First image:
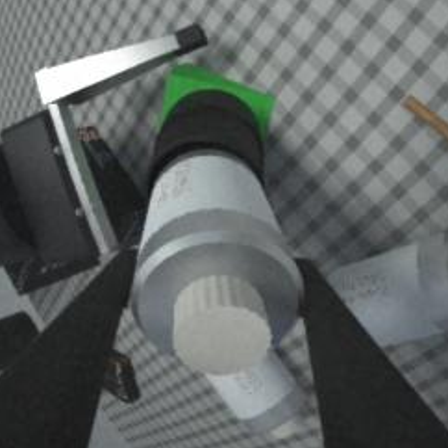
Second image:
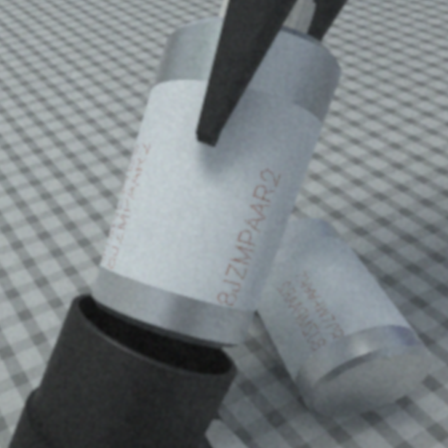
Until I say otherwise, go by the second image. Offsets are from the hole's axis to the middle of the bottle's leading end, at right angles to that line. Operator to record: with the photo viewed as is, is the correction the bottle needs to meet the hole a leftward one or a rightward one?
Leftward

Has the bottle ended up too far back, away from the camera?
Yes

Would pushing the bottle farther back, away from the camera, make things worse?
Yes

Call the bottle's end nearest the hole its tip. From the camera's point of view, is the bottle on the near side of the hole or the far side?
The far side.

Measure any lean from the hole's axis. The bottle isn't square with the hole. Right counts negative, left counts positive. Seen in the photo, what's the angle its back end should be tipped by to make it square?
-6°

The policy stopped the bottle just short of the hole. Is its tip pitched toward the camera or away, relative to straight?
Its tip is pitched toward the camera.

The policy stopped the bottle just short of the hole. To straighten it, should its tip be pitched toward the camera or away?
Its tip should be pitched away from the camera.

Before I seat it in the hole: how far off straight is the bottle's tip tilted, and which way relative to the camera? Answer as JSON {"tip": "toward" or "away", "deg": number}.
{"tip": "toward", "deg": 6}
